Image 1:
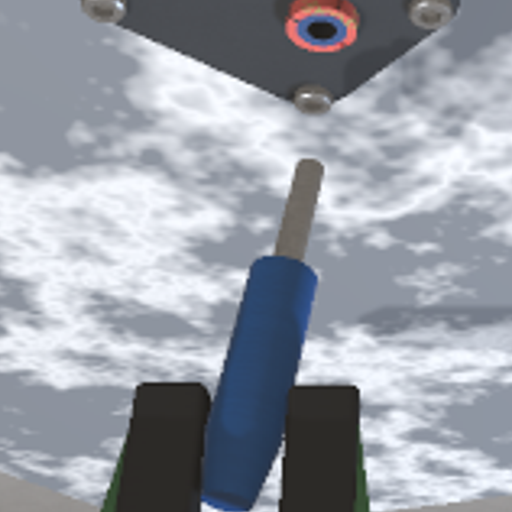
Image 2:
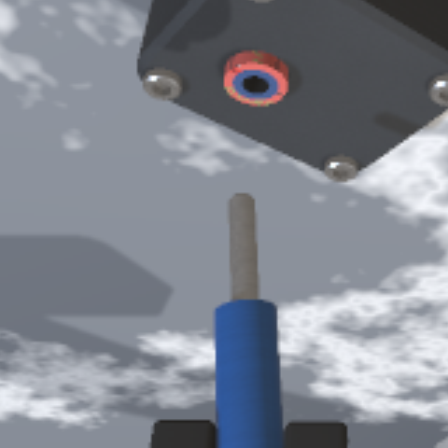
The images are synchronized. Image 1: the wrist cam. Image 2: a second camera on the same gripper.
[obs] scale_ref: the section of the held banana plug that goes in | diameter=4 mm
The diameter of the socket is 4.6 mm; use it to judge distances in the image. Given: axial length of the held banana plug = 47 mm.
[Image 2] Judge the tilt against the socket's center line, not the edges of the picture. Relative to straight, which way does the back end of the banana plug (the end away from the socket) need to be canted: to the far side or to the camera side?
Camera side
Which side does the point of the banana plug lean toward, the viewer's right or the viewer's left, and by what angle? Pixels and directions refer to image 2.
The viewer's left, 8°
